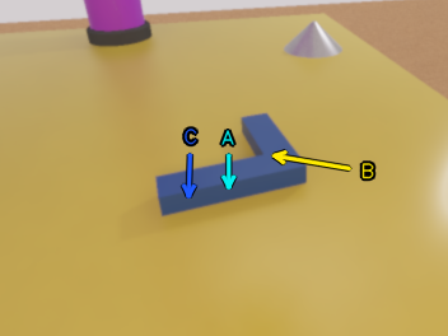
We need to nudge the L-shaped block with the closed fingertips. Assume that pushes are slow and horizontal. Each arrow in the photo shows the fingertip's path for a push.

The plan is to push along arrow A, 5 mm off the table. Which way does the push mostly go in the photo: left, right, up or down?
down

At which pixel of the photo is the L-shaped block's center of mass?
[246, 162]

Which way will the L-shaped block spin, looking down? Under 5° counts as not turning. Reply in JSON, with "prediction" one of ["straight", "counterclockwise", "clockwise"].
{"prediction": "counterclockwise"}
